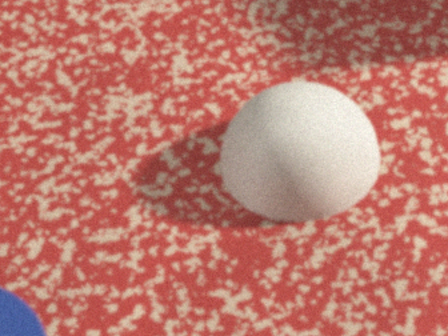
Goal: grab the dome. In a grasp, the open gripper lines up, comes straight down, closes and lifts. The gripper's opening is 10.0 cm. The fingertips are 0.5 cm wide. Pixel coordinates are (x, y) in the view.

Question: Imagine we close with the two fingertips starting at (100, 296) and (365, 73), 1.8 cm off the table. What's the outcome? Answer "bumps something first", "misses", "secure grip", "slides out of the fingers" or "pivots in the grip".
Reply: slides out of the fingers
